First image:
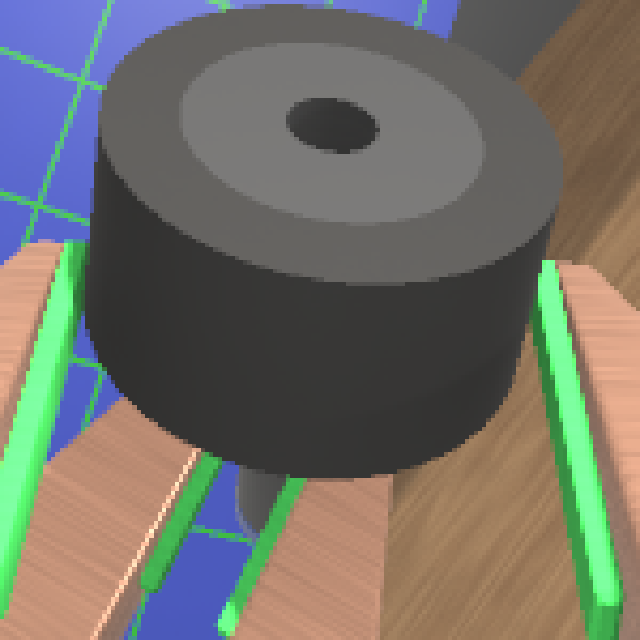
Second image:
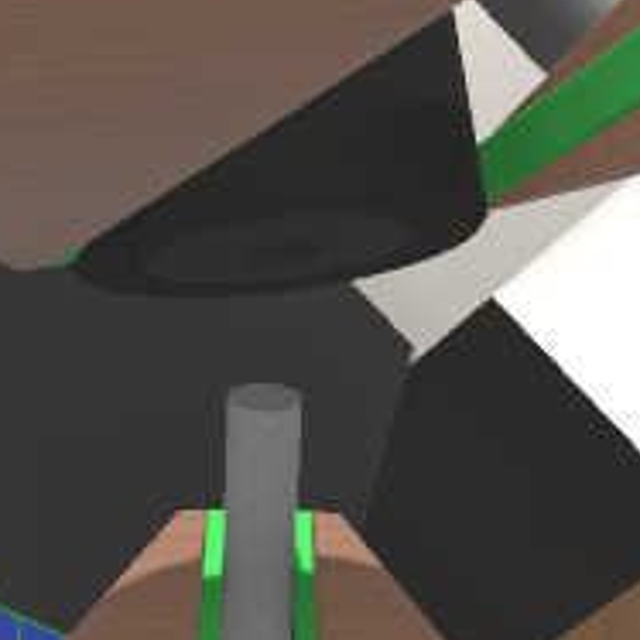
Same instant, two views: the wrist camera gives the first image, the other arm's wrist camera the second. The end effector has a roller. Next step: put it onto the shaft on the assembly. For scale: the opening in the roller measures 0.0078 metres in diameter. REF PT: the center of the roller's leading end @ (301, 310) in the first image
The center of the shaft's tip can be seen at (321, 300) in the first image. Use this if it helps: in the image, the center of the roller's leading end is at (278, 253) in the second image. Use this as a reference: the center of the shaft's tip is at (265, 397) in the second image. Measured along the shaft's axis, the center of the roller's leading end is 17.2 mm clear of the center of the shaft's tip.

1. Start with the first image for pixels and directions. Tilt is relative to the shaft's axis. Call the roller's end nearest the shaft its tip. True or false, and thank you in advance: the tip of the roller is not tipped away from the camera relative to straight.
True

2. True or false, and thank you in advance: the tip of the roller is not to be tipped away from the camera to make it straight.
False

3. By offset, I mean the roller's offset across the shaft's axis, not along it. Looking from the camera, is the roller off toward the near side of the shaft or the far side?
Near side

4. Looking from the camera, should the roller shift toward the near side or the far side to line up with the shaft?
Far side
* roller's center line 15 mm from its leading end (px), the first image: (324, 174)
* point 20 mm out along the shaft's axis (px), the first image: (335, 224)
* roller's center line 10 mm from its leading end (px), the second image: (265, 150)
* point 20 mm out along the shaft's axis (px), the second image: (272, 205)
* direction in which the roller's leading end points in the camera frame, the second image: [0.12, 0.96, -0.25]
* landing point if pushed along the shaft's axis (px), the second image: (271, 427)
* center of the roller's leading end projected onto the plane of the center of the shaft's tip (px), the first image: (292, 369)
